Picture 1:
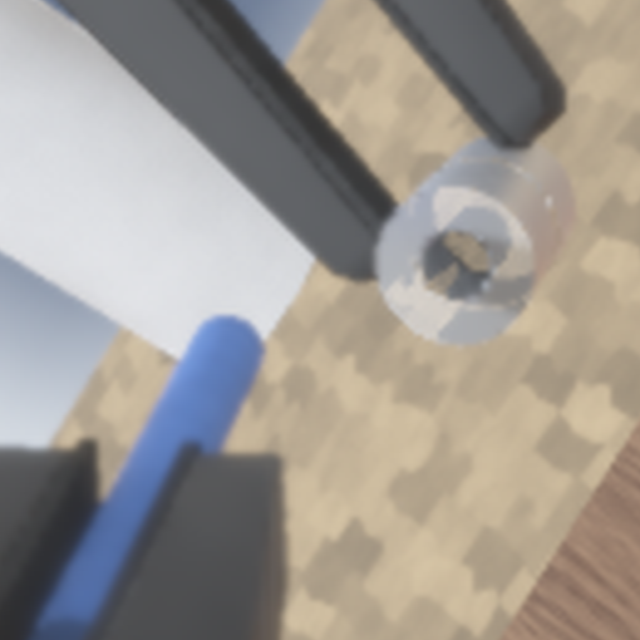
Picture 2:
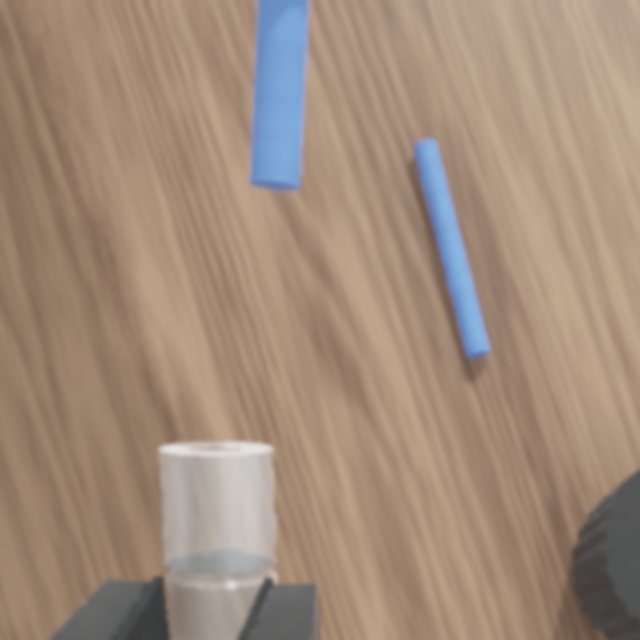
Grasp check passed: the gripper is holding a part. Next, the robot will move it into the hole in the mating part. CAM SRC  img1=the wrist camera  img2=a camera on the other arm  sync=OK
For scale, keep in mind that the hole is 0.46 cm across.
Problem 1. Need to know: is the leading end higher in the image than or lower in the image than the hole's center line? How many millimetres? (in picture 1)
Lower, 0.4 mm
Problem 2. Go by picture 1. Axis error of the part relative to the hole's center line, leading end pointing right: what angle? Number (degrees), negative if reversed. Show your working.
Leading end at [228, 349]
10 mm back along its center line: [196, 413]
If it were straight, that would be at [185, 389]
The difference has a component of 9.0 px right
At about 17.93 px/mm, that's 9.0 / 17.93 = 0.5 mm
Its tail end leans asin(0.5 / 10) = 3° that way, so its leading end points left
Answer: -3
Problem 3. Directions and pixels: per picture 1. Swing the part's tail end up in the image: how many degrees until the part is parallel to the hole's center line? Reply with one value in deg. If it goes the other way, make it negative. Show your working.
Leading end at [228, 349]
10 mm back along its center line: [196, 413]
If it were straight, that would be at [185, 389]
The difference has a component of 24.3 px down in the image
At about 17.83 px/mm, that's 24.3 / 17.83 = 1.4 mm
Its tail end leans asin(1.4 / 10) = 8° that way, so its leading end points up in the image
Answer: 8
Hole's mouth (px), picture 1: [455, 267]
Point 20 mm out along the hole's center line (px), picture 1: [401, 333]
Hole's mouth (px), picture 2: [216, 448]
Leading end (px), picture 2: [274, 185]
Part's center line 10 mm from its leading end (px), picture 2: [280, 64]
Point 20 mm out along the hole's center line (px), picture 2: [207, 228]
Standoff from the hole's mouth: 23.4 mm
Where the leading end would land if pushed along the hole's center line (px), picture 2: [282, 457]
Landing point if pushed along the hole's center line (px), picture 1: [312, 269]
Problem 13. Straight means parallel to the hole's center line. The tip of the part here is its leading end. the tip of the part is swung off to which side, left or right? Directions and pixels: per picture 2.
left
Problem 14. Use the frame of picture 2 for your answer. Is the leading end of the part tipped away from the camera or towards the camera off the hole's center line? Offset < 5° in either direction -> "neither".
Towards
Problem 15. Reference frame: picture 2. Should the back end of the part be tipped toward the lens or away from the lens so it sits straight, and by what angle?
Toward the lens, 7°
